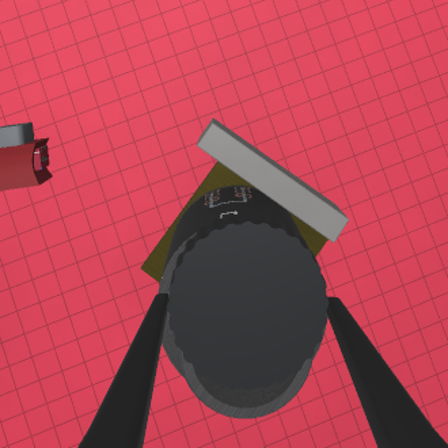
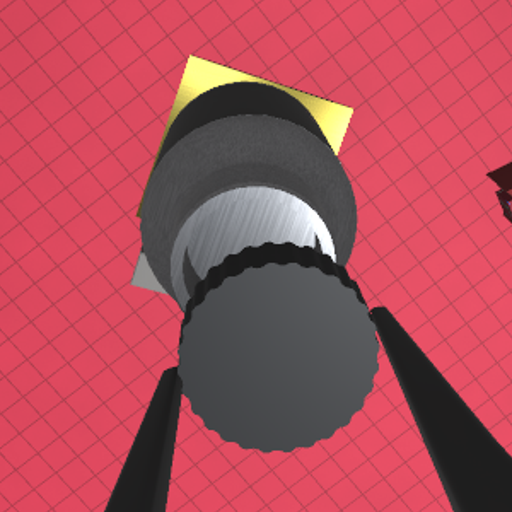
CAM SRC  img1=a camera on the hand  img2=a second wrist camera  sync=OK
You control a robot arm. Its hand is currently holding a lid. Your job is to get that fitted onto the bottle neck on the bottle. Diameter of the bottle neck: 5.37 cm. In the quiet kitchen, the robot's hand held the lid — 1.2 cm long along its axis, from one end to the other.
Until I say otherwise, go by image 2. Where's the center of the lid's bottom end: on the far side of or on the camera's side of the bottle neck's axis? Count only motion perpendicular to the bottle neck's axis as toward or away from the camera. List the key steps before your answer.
Image 2: leading end at (275, 331), bottle neck at (253, 266)
Image 1: leading end at (246, 288), bottle neck at (246, 348)
Let g be the gap along the axis, d the offset away from image 2's camera, and s the offset to the right in image 2
s ≈ 4.6 mm
In image 2 it looks 19.2 mm out along the axis: 0.51 g + 0.86 d - 0.02 s = 19.2
In image 1 it looks -19.1 mm out along the axis: 0.53 g - 0.81 d - 0.26 s = -19.1
Solving: g = 0.3 mm, d = 22.3 mm
Final answer: Far side
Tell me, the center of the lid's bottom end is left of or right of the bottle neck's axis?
Right
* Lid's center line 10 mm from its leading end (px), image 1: (248, 302)
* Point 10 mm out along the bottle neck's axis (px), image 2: (255, 285)
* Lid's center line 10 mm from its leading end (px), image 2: (278, 354)
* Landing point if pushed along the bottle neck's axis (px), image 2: (275, 331)
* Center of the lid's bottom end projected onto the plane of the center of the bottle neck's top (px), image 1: (246, 288)
